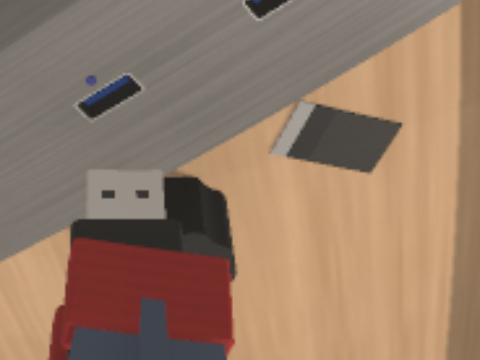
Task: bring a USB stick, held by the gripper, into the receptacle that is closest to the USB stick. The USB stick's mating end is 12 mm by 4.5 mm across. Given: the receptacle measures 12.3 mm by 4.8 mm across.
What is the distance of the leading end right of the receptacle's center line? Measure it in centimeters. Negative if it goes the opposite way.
0.25
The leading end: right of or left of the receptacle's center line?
Right
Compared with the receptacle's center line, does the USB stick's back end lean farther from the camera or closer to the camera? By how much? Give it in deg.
0°
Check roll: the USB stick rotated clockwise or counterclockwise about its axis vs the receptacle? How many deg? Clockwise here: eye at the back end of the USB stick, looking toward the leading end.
39° clockwise
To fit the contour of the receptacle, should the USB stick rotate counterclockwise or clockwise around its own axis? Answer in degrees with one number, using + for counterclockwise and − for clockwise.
39
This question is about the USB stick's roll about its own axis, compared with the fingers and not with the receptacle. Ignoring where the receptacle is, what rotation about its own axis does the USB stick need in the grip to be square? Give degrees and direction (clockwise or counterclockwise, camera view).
10° clockwise
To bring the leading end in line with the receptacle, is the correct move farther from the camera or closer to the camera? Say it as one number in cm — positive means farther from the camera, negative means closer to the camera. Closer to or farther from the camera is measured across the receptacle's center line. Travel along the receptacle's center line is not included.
0.21
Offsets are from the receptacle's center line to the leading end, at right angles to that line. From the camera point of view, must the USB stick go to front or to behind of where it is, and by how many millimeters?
To behind, 2.1 mm
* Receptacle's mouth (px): (109, 97)
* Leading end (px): (124, 178)
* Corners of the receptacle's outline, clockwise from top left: (75, 105), (127, 73), (143, 89), (91, 120)
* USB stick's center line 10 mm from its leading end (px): (125, 224)
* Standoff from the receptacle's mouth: 2.31 cm
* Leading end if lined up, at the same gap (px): (109, 187)
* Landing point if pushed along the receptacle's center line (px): (122, 88)
